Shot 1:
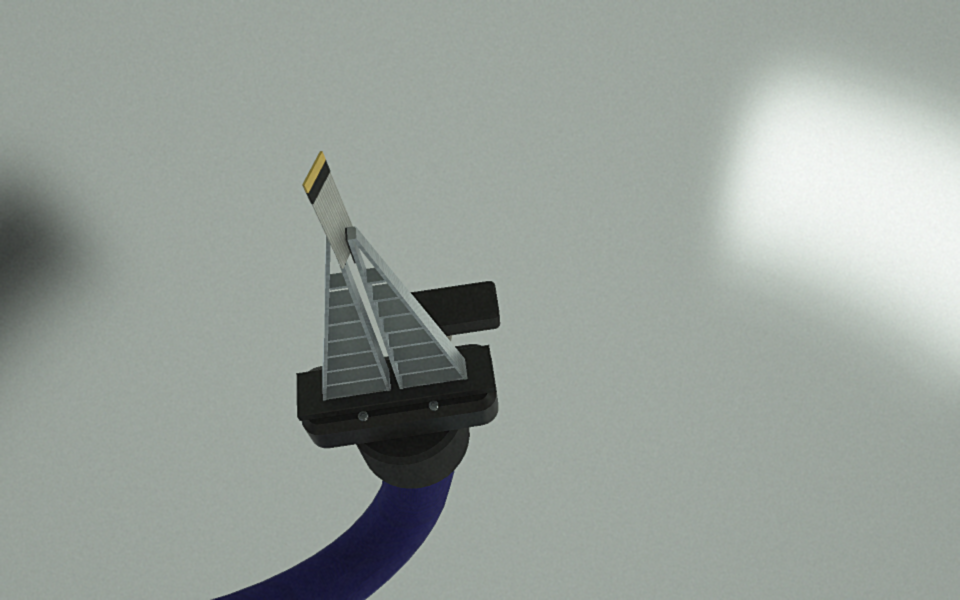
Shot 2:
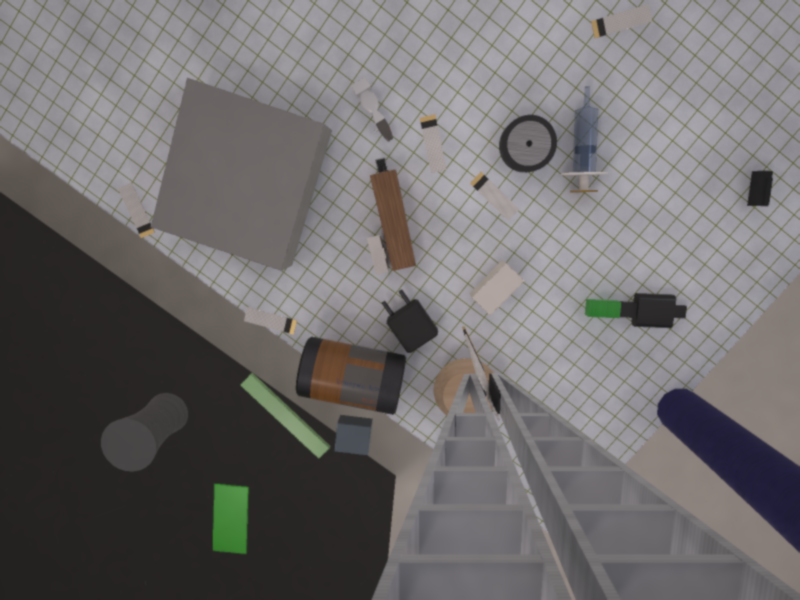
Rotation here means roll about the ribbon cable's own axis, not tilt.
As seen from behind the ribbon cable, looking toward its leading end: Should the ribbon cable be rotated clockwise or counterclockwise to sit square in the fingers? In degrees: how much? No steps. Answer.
26° clockwise

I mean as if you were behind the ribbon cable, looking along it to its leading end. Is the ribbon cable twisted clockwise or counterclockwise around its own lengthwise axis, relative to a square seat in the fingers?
Counterclockwise

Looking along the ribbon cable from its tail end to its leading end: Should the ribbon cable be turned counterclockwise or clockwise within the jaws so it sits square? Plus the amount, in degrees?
26° clockwise
